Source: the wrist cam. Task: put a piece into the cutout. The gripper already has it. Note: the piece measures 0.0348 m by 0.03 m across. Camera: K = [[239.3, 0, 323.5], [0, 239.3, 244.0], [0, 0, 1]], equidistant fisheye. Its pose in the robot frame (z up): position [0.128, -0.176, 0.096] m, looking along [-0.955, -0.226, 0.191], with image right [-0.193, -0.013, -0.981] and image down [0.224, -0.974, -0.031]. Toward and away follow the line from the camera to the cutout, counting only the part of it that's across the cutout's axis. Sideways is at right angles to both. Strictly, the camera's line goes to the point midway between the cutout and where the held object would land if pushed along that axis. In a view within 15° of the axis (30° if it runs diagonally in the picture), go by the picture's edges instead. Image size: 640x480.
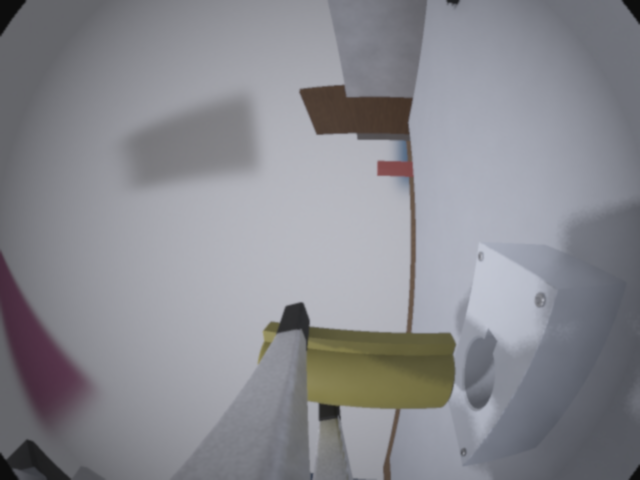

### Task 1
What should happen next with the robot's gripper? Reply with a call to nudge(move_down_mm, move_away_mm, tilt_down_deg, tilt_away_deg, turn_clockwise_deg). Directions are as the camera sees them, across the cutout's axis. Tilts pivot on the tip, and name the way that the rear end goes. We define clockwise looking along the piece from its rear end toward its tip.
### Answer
nudge(0.8, -0.9, 0, 0, 0)

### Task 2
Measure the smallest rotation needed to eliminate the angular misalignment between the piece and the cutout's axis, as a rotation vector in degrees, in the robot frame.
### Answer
[0, 0, 0]

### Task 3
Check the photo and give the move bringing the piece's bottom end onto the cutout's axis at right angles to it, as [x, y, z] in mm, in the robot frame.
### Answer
[1.2, 0.1, 0.0]

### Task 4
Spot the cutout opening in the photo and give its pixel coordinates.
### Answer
(476, 373)

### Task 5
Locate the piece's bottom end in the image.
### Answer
(443, 374)

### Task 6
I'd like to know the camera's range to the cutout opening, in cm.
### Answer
11.8 cm

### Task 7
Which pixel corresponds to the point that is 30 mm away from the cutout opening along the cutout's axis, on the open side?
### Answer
(412, 377)

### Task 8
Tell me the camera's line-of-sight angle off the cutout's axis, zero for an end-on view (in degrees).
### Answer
64 degrees

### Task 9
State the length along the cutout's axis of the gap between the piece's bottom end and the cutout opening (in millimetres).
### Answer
15.6 mm

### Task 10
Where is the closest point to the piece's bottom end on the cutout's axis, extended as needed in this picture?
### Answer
(444, 376)

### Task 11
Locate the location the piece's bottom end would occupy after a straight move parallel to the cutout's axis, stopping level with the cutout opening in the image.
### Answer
(475, 371)

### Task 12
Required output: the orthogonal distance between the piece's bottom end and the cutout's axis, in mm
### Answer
1.2 mm
